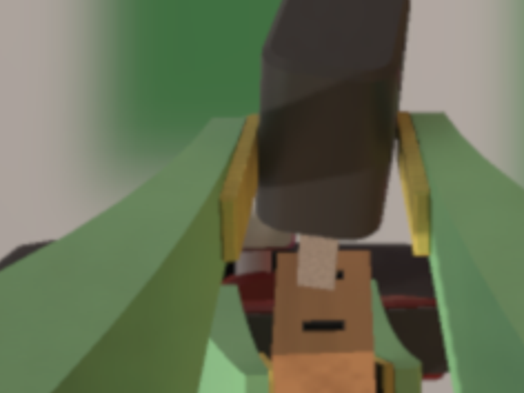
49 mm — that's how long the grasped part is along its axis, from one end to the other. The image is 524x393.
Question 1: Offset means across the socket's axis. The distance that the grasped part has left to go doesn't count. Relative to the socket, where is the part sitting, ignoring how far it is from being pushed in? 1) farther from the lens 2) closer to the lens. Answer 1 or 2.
2

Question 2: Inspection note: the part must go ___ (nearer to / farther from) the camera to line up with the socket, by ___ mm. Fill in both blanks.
Farther from, 2 mm

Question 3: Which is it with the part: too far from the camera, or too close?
Too close to the camera, 2 mm.

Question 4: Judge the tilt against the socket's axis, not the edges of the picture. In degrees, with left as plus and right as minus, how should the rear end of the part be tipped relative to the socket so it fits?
+5°

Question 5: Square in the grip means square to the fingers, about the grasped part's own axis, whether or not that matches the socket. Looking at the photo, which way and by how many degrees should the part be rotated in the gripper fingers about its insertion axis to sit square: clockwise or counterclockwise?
counterclockwise, 9°

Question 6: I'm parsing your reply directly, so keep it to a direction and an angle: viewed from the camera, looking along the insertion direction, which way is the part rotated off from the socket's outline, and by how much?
clockwise 9°

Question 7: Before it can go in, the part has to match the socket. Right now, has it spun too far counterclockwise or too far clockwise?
clockwise
